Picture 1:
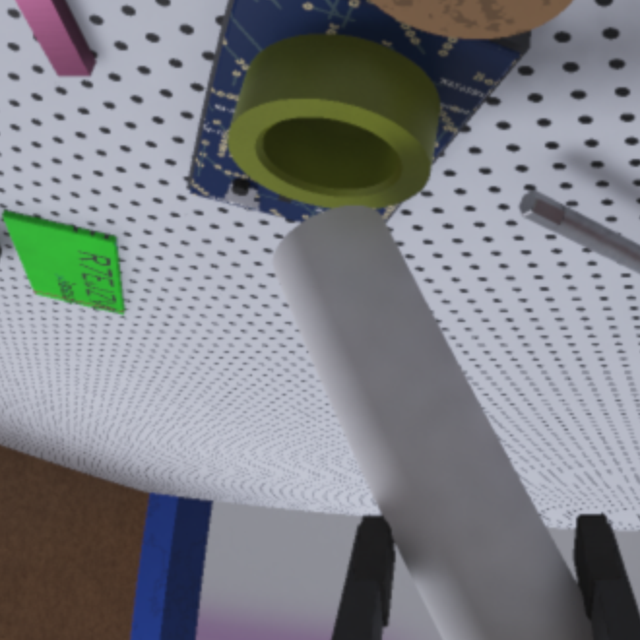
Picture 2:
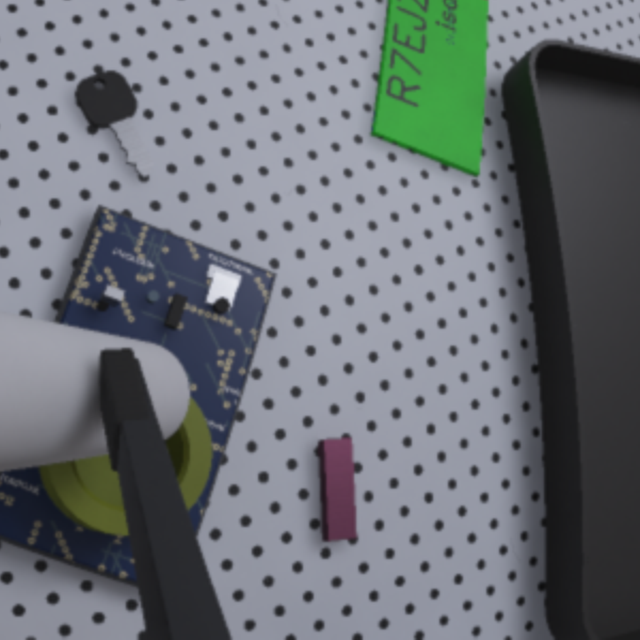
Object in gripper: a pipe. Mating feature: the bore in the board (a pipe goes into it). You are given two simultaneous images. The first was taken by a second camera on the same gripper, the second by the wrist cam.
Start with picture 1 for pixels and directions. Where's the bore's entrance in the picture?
(328, 160)

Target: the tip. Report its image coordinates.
(329, 246)

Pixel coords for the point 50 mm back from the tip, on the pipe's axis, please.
(422, 441)

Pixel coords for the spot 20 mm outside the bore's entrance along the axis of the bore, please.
(311, 242)

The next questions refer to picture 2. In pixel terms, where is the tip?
(137, 394)

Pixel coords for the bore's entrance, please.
(131, 451)

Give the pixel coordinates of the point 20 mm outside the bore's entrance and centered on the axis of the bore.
(149, 446)

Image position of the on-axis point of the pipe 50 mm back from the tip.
(61, 393)

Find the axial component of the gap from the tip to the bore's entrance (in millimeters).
14.1 mm

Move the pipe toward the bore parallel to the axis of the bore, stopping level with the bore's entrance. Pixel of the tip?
(124, 401)

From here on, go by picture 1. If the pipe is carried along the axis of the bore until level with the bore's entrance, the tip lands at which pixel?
(340, 191)

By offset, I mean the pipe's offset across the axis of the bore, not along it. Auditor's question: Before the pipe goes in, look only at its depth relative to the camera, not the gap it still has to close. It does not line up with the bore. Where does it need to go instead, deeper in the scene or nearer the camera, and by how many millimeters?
Nearer the camera, 13.1 mm

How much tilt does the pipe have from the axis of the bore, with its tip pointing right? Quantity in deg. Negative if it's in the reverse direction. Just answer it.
-29

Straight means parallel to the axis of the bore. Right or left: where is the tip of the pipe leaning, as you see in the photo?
left

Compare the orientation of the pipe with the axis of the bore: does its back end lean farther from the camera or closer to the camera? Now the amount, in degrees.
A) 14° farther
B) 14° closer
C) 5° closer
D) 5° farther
B

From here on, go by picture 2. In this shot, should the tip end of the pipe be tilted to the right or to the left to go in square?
It should be tilted to the left.

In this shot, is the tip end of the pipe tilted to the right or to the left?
It's tilted to the right.
